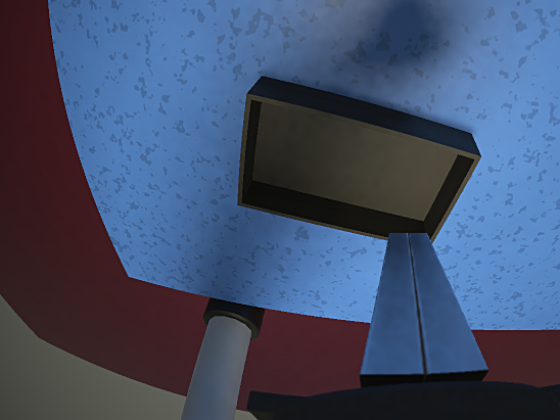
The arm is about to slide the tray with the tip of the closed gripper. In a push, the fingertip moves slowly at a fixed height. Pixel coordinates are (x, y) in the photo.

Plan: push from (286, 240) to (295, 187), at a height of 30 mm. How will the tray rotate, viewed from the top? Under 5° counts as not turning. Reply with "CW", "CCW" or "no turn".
CW
